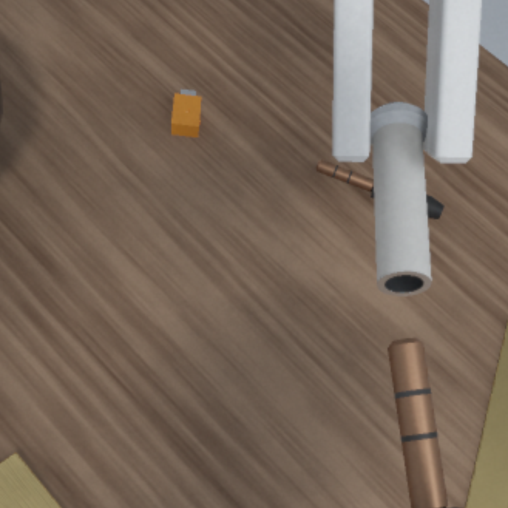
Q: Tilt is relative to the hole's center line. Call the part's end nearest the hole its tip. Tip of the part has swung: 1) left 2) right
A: 1
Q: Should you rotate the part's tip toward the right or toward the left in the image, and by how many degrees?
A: Toward the right, 6°
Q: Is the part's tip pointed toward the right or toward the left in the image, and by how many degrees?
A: Toward the left, 6°
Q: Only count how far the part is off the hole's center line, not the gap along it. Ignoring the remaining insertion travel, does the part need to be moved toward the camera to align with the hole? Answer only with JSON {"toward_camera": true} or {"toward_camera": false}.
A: {"toward_camera": true}
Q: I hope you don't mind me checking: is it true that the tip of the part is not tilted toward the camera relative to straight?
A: No
